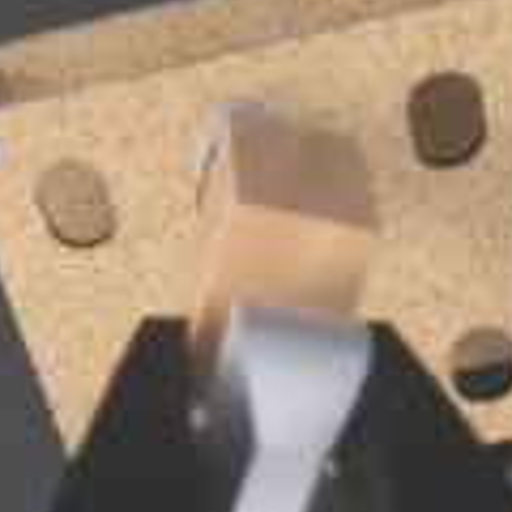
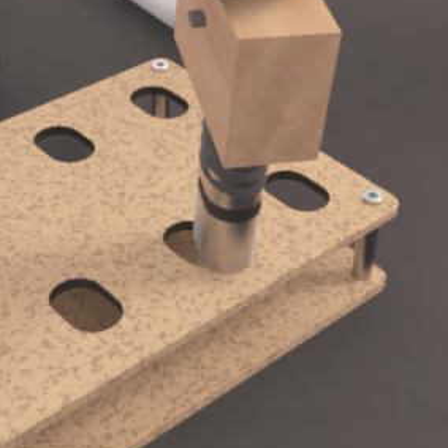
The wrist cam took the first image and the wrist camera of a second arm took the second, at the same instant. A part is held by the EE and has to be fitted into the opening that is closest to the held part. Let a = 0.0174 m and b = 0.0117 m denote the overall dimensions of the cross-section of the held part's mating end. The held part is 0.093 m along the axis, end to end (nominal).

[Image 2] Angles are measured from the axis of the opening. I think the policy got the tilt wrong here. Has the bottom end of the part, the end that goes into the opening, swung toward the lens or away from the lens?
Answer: away
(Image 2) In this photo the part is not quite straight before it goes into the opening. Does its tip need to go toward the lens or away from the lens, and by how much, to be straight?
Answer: Toward the lens, 4°
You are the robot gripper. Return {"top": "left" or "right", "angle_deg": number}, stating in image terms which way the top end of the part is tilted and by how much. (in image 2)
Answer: {"top": "right", "angle_deg": 3}
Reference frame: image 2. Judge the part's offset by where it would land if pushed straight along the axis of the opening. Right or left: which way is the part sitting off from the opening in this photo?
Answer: right
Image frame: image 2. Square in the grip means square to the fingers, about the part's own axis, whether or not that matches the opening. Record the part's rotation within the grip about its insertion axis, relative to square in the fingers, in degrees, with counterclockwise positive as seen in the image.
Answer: -13°
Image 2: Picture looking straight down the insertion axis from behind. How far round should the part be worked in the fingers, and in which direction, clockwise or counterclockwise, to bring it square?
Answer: 13° counterclockwise
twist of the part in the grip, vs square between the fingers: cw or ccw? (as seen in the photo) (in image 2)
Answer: cw
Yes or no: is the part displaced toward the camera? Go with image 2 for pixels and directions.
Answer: Yes
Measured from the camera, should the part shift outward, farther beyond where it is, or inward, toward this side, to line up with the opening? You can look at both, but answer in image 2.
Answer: Outward
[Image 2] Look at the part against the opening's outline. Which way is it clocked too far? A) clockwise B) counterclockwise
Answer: A
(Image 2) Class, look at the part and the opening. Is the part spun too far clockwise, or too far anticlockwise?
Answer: clockwise
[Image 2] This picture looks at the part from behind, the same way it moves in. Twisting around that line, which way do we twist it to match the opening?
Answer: Counterclockwise.
